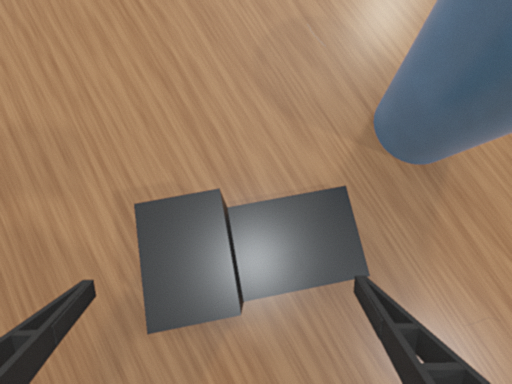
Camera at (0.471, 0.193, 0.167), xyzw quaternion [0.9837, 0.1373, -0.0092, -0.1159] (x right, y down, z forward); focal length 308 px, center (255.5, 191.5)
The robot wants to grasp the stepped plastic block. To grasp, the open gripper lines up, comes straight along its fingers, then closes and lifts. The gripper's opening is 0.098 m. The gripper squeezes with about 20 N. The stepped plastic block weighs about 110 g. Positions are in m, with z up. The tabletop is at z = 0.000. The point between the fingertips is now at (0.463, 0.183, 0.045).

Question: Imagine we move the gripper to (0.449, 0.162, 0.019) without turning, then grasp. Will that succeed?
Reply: No.
